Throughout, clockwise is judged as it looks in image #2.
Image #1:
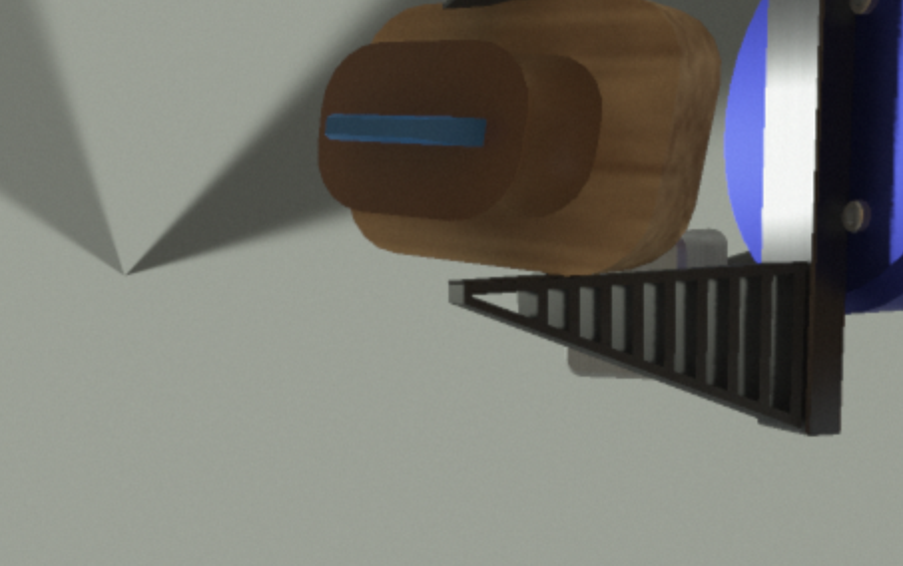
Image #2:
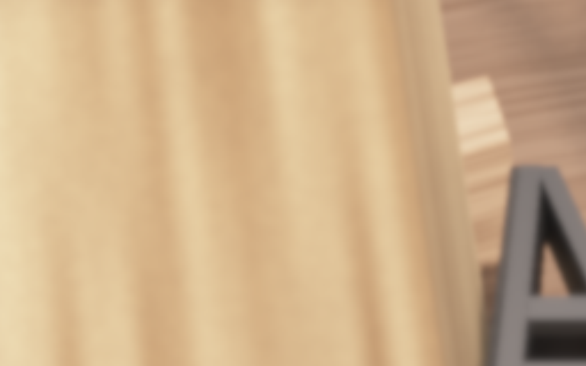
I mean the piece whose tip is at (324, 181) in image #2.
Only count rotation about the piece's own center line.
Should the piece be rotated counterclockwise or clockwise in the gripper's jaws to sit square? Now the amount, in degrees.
Clockwise, 10.2°
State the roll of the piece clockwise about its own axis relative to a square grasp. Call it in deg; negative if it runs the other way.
-10.2
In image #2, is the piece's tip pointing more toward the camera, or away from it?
Away
